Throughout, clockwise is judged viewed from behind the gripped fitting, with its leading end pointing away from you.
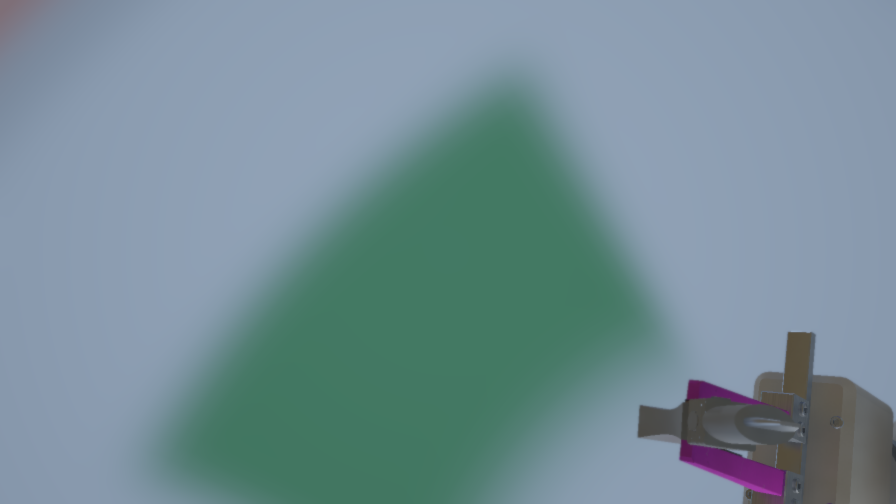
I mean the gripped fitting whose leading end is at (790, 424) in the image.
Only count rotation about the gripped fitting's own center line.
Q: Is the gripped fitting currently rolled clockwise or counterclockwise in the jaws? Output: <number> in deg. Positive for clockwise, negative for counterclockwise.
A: 4
